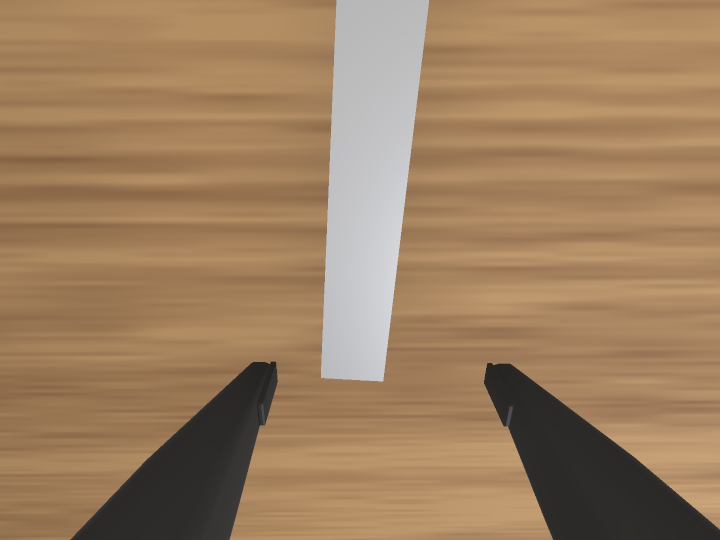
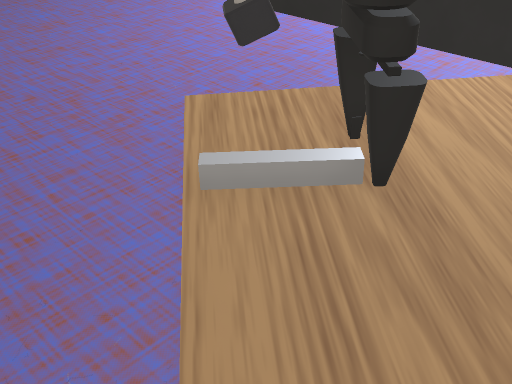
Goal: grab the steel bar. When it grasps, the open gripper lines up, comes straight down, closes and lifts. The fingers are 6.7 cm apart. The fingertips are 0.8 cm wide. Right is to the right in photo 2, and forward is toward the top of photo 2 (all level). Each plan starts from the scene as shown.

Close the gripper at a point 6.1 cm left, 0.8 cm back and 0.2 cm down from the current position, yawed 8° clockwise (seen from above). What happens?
It's held firmly, and lifts cleanly.

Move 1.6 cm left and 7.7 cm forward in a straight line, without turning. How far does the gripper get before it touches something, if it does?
About 1.6 cm

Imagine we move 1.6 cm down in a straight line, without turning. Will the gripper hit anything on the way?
Yes

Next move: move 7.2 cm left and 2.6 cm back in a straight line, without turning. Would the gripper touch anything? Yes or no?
No

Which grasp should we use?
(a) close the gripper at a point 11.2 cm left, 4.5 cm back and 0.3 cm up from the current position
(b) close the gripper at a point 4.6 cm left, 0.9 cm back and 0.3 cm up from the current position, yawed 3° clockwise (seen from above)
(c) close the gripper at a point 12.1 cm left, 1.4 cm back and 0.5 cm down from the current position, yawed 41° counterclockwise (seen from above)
(b)

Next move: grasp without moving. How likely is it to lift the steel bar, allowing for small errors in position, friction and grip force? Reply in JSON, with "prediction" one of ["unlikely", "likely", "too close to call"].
{"prediction": "unlikely"}
